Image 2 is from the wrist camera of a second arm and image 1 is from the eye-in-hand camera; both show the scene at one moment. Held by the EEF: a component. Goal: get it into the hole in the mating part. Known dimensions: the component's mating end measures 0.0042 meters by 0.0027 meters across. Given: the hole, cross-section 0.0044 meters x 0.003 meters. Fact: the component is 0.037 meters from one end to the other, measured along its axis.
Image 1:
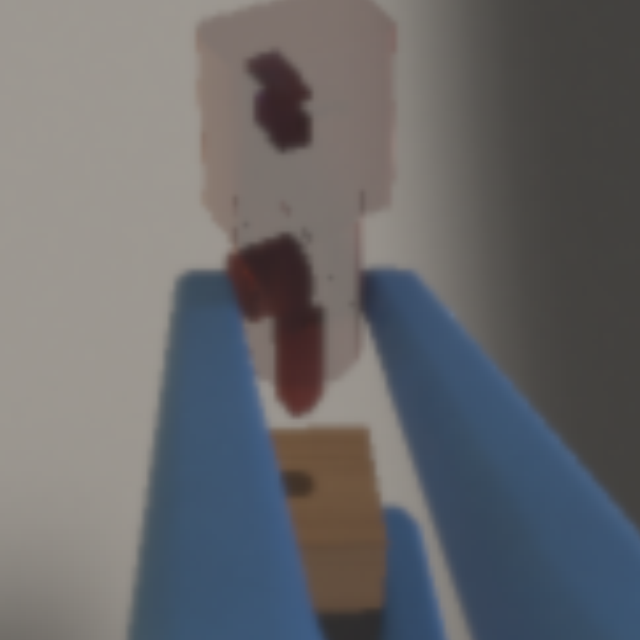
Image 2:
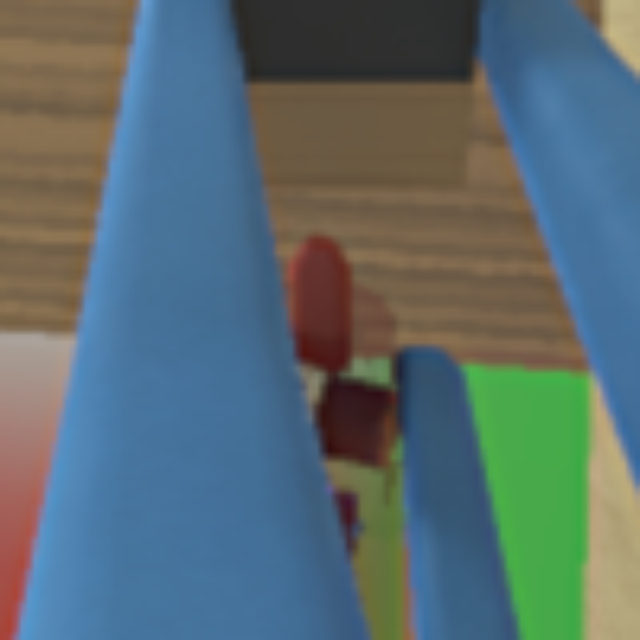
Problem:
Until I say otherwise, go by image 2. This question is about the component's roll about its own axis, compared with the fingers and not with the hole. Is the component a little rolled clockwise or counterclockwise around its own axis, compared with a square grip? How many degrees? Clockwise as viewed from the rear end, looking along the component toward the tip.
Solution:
Hard to tell from this view: somewhere between 15.0 degrees counterclockwise and 48.0 degrees counterclockwise. I'd look again from closer, or from another side.
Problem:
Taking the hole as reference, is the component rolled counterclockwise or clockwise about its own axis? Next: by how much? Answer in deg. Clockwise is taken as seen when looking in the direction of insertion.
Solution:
Hard to tell from this view: probably between 12.0 degrees counterclockwise and 45.0 degrees counterclockwise. A closer look or another angle would help.
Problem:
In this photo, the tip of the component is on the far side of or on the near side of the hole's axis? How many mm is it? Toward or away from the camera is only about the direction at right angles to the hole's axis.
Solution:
0.9 mm to the near side
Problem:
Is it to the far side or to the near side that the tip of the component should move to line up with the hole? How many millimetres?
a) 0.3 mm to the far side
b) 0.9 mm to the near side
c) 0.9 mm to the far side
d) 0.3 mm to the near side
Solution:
c
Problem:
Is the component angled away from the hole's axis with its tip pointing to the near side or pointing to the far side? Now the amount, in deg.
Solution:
0.2 degrees to the far side
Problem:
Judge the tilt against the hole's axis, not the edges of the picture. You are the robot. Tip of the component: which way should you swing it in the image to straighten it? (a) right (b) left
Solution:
a
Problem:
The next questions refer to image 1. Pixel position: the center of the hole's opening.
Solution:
(288, 484)
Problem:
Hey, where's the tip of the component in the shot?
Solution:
(300, 410)
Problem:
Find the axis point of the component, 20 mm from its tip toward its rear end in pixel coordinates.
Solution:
(298, 214)
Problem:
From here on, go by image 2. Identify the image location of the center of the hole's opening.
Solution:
(334, 120)
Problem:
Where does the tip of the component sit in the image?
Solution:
(321, 241)
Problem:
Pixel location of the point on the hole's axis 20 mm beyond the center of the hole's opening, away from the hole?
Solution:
(320, 358)
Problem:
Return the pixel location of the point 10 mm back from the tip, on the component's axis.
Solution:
(321, 359)
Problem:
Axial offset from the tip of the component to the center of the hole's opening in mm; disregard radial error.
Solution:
9.1 mm
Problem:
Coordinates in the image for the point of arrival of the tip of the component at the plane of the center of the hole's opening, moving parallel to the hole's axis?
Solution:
(327, 129)
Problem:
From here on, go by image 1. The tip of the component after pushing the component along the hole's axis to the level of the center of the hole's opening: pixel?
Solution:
(296, 491)
